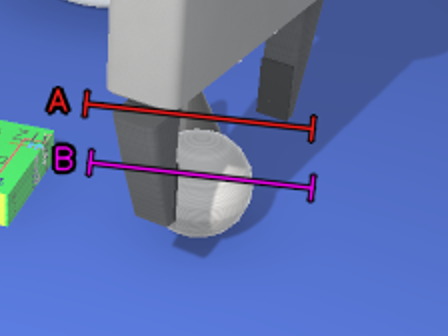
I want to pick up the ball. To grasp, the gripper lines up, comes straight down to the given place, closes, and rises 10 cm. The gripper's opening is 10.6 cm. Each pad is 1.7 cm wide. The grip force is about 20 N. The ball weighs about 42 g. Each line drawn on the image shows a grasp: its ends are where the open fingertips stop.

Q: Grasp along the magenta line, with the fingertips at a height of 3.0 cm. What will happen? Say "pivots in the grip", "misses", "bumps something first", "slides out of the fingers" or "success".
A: success
